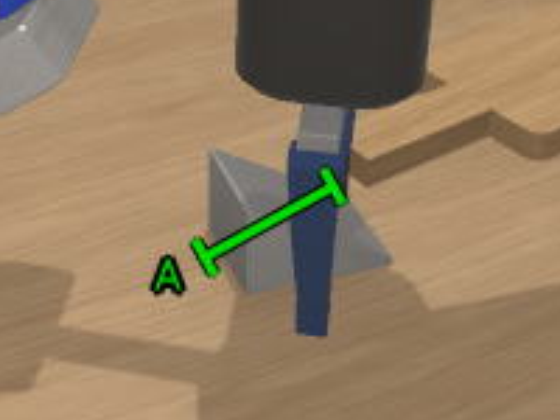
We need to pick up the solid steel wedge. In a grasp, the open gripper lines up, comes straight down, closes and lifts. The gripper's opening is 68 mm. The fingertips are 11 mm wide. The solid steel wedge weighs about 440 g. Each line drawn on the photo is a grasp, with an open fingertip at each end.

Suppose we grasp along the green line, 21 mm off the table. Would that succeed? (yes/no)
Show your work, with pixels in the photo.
Open fingertips: [204, 257] and [333, 186]
Way in: clear.
The fingers overlap it by 17 mm from their tips.
They meet a corner or a slope.
That's too steep for friction to hold.
Answer: no
